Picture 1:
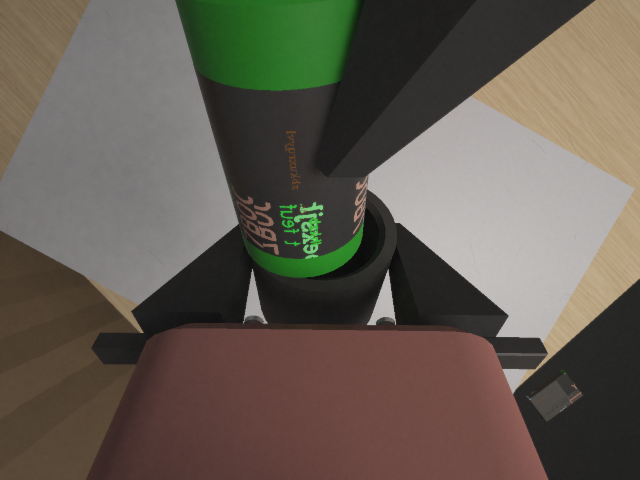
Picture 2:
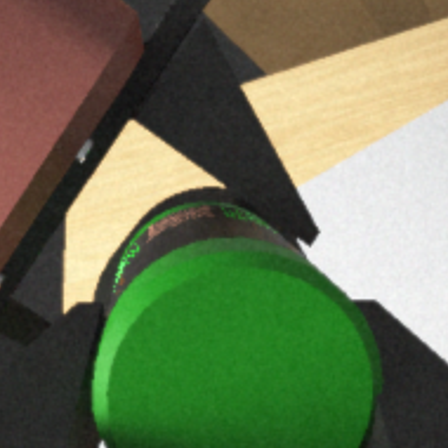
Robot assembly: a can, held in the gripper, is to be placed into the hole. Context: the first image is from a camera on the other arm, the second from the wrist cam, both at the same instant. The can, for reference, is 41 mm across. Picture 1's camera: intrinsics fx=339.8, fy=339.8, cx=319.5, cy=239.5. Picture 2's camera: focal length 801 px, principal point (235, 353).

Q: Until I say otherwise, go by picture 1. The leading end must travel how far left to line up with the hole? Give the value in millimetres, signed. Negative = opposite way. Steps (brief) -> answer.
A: Leading end at (303, 233), hole at (321, 225)
Gap along the axis ≈ 1.8 mm
Pushed straight in, it lands at (303, 236)
Its miss has a component of 18.0 px left
Scale that way ≈ 2.77 px/mm
Offset = 18.0 / 2.77 = 6.5 mm
=> -6.5

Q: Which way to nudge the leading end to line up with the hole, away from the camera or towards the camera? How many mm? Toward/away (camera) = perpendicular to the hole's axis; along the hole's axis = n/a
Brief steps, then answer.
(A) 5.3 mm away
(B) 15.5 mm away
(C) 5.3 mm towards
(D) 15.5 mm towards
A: Picture 1: leading end at (303, 233), hole at (321, 225)
Picture 2: leading end at (206, 291), hole at (209, 325)
Let g be the gap along the axis, d the offset away from picture 1's camera, and s the offset to the right in picture 1
s ≈ -6.5 mm
In picture 1 it looks -3.1 mm out along the axis: 0.66 g + 0.75 d + 0.03 s = -3.1
In picture 2 it looks -1.1 mm across the axis (right is positive): 0.85 d - 0.53 s = -1.1
Solving: g = 1.7 mm, d = -5.3 mm
=> A

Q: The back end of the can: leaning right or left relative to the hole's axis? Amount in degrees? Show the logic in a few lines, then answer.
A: Leading end at (303, 233)
50 mm back along its center line: (291, 92)
If it were straight, that would be at (303, 98)
The difference has a component of 13.2 px left
At about 4.18 px/mm, that's 13.2 / 4.18 = 3.2 mm
Its back end leans asin(3.2 / 50) = 4° that way, so its leading end points right
=> 4 deg left

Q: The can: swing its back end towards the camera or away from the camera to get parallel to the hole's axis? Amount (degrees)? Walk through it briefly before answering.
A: If it were straight, the can would be seen about 40° from end-on
It's seen about 43° from end-on
Its back end leans 43 - 40 = 3° away from the camera, so its leading end points towards the camera
=> 3 deg towards
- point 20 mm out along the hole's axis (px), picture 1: (324, 185)
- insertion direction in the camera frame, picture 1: [-0.04, 0.62, 0.78]
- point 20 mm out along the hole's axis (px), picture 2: (207, 350)
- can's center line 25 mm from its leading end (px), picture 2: (214, 317)
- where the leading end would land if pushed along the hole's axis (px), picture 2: (206, 290)

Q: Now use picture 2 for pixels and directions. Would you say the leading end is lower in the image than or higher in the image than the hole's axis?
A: higher

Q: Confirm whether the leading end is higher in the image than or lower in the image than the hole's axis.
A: higher
